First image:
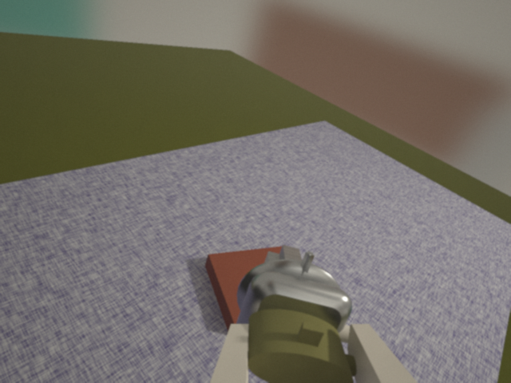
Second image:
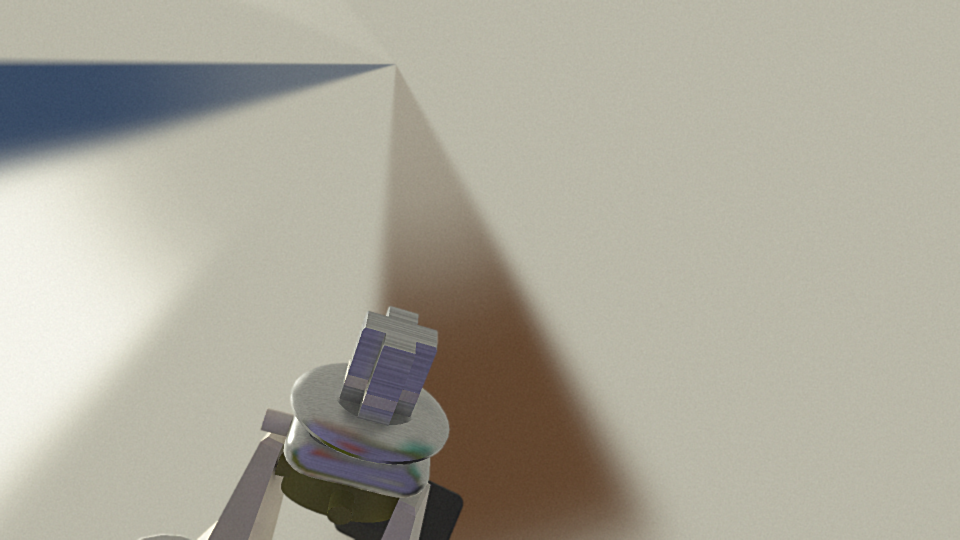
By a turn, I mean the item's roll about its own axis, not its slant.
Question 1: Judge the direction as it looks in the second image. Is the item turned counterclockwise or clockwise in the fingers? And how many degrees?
counterclockwise, 16°
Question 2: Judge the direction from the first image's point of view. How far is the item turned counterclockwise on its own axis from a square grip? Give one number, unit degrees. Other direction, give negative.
-16
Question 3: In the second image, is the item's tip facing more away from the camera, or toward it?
toward
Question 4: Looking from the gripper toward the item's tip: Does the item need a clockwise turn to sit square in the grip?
no
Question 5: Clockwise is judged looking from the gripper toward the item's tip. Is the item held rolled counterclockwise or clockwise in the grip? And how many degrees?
clockwise, 16°
